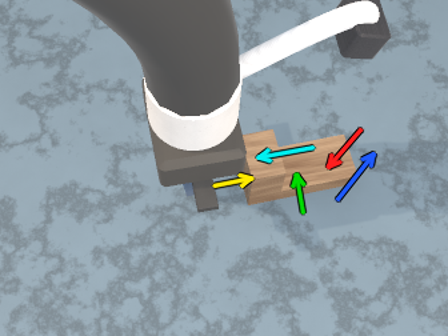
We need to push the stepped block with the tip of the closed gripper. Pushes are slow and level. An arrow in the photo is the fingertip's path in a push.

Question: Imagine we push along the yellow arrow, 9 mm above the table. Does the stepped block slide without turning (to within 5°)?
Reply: Yes.
